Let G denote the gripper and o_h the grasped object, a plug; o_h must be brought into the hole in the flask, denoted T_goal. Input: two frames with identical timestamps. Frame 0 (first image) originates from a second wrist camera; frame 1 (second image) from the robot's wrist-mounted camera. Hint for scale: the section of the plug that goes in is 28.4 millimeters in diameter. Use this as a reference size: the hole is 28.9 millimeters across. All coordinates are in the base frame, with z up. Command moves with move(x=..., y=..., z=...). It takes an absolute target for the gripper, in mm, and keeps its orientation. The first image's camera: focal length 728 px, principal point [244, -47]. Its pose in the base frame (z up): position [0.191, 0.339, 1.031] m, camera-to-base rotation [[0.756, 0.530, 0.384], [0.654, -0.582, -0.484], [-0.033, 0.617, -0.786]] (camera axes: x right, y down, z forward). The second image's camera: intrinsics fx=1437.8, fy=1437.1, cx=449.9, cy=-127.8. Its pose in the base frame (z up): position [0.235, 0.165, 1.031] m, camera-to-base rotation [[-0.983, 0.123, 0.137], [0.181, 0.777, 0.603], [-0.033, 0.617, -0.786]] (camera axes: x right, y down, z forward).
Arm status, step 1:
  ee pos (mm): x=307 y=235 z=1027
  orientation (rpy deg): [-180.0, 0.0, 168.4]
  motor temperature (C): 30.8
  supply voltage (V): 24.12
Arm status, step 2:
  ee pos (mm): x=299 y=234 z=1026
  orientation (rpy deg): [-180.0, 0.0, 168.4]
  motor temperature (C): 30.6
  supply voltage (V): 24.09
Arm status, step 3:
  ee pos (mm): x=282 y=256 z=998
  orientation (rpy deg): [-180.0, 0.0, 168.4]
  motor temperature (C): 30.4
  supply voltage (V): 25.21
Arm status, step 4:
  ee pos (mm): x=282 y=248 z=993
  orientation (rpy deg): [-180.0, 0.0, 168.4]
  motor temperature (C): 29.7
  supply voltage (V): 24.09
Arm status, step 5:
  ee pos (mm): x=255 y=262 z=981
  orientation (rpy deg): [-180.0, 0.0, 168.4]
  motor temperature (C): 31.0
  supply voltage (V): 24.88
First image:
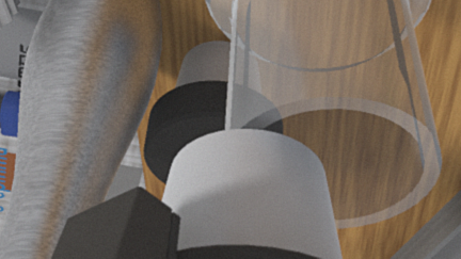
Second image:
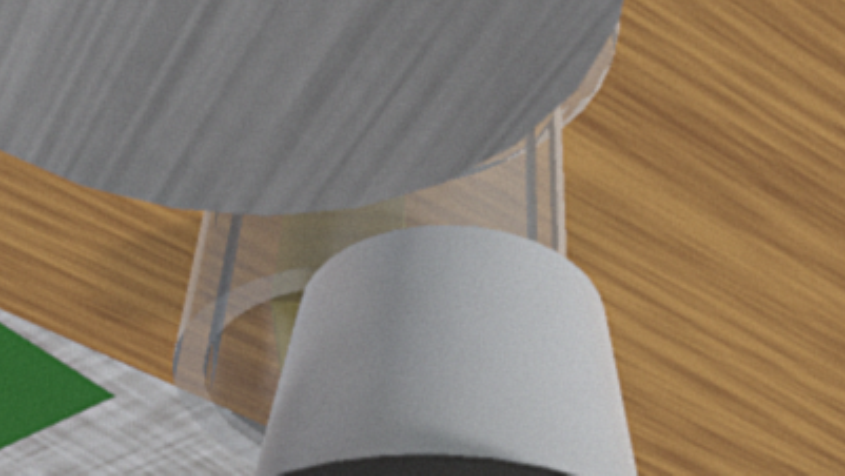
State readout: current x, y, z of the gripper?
x=255 y=262 z=981

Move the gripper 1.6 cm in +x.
move(x=271, y=262, z=981)

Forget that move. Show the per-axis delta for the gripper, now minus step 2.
x=-44 y=28 z=-45
